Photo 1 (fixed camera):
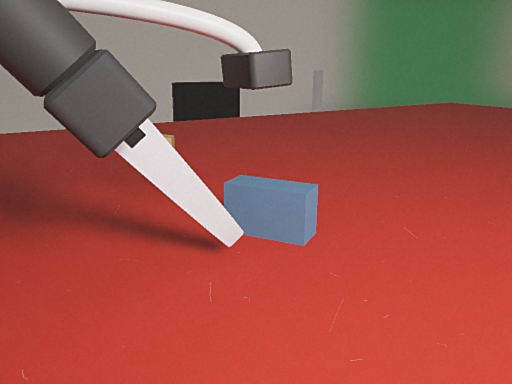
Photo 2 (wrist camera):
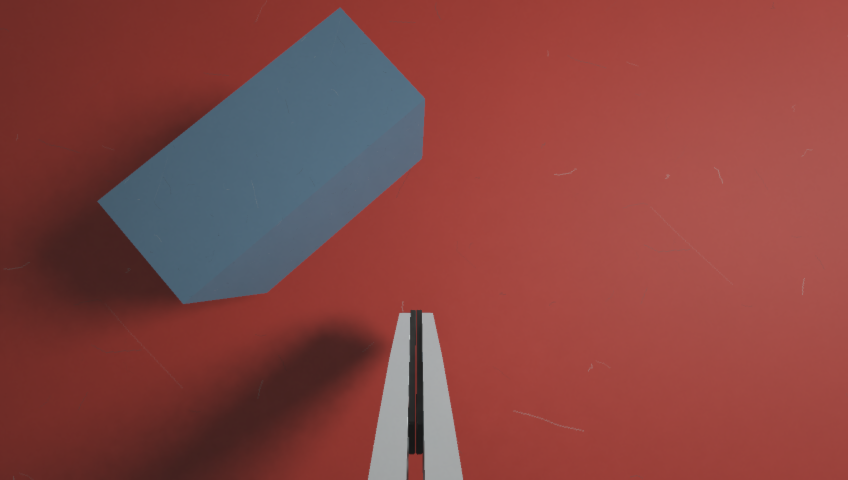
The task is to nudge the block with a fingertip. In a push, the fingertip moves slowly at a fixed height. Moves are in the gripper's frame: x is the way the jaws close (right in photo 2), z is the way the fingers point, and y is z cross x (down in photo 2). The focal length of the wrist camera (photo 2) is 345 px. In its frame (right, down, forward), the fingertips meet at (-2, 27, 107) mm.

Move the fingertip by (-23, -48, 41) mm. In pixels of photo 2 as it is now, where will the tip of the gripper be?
(346, 127)

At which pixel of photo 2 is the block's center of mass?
(297, 174)

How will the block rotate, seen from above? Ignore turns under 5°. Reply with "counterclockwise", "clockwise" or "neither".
counterclockwise

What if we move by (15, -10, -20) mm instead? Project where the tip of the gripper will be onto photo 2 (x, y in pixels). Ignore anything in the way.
(478, 361)
